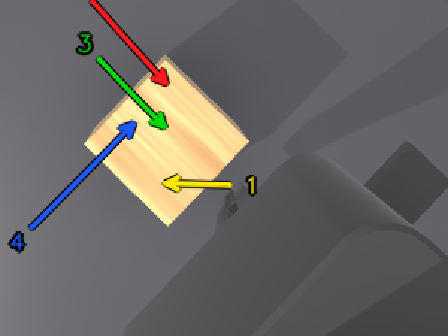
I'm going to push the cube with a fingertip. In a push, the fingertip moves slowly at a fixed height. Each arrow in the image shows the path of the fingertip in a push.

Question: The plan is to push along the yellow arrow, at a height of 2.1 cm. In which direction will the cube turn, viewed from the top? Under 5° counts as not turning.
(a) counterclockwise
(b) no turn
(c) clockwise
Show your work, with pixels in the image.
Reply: The push goes from (230, 185) to (166, 183).
In the image, it goes mostly left.
The center of mass is at (166, 133).
The push's line passes below the center of mass.
Pushing left, below the center of mass, turns it clockwise.
Answer: c
